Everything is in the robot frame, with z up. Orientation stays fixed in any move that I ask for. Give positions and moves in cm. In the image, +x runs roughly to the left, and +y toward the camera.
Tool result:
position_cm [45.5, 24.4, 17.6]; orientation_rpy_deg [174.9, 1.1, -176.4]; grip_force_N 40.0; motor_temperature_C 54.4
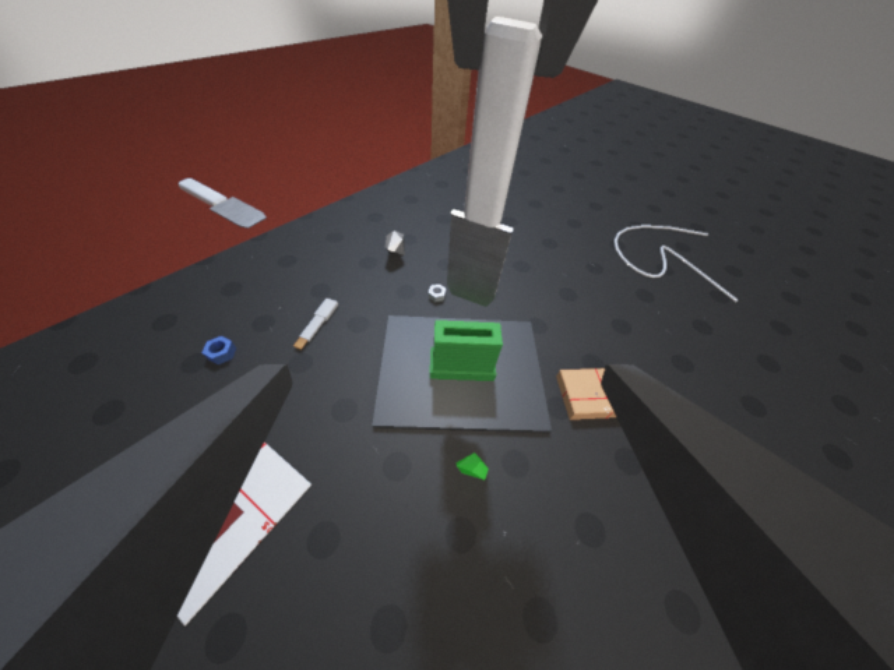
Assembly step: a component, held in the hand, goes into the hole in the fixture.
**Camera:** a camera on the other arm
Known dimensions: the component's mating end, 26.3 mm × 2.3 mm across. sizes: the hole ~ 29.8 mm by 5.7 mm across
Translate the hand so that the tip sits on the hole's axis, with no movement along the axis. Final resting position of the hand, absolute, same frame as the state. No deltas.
[45.2, 24.5, 17.6]
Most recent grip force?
40.0 N
